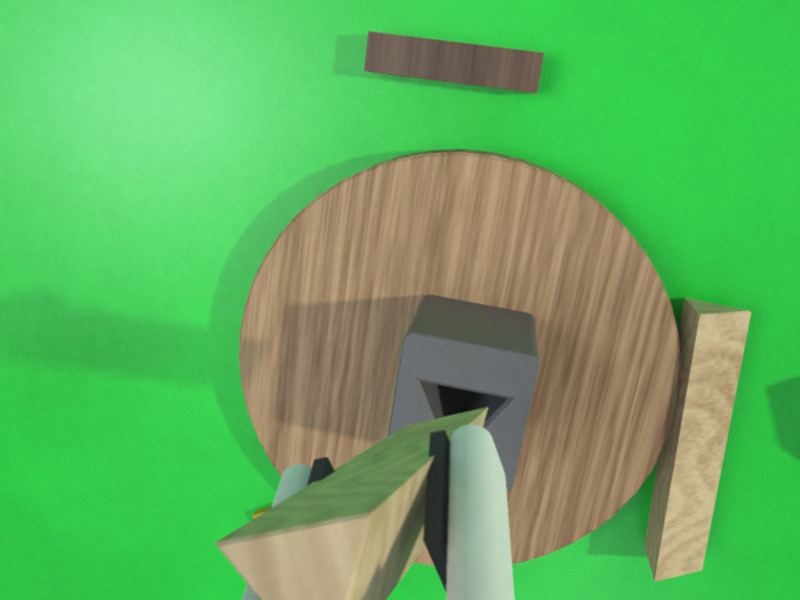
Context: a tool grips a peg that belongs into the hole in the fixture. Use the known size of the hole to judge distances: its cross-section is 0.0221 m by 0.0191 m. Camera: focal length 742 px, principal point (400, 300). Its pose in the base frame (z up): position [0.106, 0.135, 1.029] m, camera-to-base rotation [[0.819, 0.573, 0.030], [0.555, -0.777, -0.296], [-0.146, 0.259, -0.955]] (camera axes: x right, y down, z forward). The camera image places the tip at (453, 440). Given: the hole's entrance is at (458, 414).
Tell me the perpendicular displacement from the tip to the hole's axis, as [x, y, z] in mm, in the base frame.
[2.3, -4.1, 0.0]

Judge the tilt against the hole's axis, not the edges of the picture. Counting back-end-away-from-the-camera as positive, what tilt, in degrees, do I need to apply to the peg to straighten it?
15 degrees

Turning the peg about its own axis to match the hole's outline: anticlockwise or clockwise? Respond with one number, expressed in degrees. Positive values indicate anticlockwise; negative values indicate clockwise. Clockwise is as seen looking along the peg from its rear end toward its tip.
-26

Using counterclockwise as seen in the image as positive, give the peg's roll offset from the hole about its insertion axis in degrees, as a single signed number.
26

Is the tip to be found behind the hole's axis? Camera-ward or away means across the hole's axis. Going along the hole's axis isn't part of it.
no

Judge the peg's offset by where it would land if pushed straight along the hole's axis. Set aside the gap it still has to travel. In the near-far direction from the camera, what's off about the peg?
It's too near the camera.

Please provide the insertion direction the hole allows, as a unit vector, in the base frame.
[0.00, 0.00, -1.00]

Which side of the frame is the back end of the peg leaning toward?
Left

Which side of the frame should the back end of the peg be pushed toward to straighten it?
Right

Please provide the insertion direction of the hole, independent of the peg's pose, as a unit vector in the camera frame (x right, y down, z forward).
[0.15, -0.26, 0.95]

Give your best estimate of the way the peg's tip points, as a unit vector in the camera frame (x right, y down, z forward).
[0.25, 0.01, 0.97]

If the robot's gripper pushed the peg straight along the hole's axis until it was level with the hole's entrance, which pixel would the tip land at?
(460, 396)

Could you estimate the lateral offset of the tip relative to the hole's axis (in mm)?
4.7 mm
